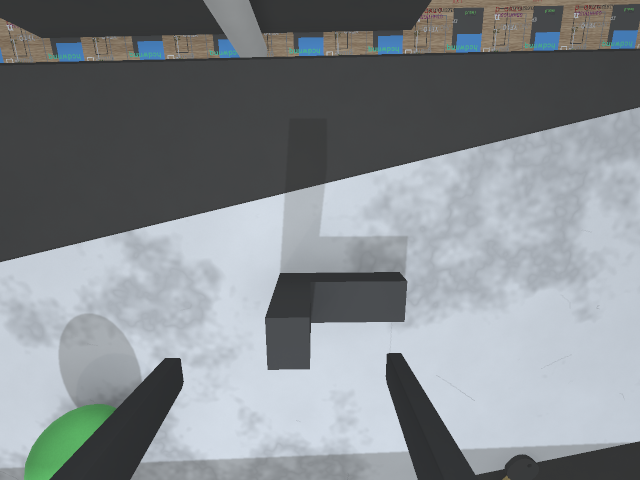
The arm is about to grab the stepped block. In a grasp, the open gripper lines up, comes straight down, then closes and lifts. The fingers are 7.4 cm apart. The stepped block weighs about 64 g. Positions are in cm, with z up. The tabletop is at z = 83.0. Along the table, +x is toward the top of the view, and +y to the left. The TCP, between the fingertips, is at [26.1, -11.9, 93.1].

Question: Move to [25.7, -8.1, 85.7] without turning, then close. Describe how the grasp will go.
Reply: A finger hits the stepped block on the way in.
